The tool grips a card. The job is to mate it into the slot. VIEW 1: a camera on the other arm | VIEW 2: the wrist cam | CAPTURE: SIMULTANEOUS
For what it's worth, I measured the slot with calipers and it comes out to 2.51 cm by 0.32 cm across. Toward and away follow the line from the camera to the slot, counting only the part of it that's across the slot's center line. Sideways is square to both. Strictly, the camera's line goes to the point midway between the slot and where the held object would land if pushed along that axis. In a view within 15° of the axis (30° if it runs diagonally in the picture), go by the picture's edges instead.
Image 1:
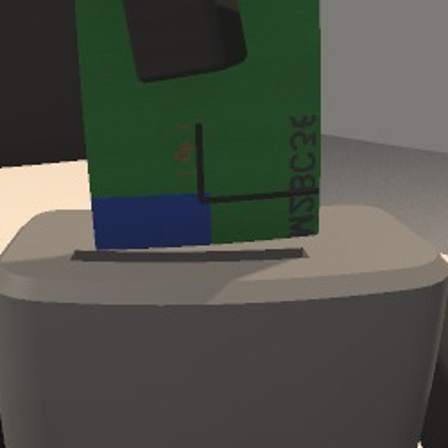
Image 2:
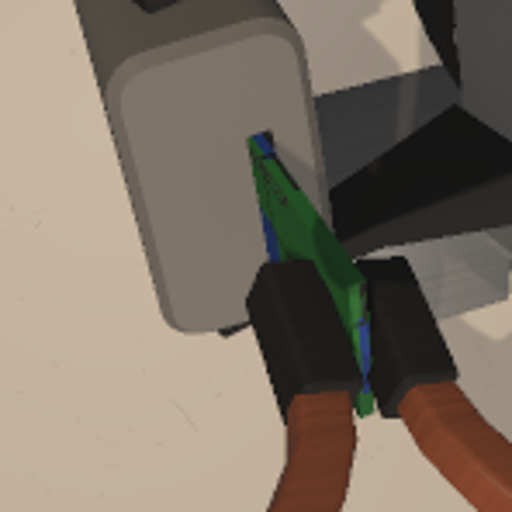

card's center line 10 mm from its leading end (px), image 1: x=204, y=155
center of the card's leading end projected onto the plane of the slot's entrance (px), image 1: x=207, y=252
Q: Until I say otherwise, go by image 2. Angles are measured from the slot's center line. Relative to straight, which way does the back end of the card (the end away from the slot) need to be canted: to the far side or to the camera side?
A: Camera side
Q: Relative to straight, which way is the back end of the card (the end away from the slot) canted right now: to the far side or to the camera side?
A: Far side
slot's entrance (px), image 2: x=273, y=205
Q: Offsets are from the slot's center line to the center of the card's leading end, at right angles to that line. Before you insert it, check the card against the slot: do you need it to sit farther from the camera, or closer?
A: Farther
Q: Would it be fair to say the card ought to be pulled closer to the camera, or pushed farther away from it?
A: pushed
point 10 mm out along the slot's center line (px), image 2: x=293, y=247
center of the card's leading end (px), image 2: x=265, y=202
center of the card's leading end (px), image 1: x=207, y=241
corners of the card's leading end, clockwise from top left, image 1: x=97, y=242, x=313, y=227, x=318, y=235, x=95, y=251
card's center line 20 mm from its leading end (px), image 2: x=323, y=291
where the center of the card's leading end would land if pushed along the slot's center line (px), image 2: x=263, y=197
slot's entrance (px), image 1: x=190, y=256
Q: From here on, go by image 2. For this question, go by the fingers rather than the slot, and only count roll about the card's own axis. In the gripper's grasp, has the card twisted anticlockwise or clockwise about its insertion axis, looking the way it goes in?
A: Anticlockwise
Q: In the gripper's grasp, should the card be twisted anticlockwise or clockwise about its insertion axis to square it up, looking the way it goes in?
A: Clockwise
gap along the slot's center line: 0.0012 m
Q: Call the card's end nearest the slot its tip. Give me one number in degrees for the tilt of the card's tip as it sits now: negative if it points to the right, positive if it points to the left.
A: +6°
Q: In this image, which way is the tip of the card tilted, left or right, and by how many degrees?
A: Left, 6 degrees
